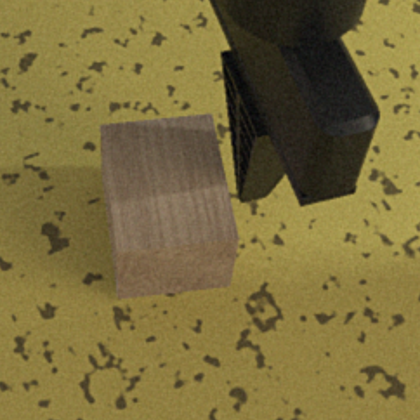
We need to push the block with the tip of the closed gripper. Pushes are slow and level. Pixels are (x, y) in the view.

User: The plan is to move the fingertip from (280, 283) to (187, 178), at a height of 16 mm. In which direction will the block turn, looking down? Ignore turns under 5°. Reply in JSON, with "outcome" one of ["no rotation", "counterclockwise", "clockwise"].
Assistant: {"outcome": "counterclockwise"}
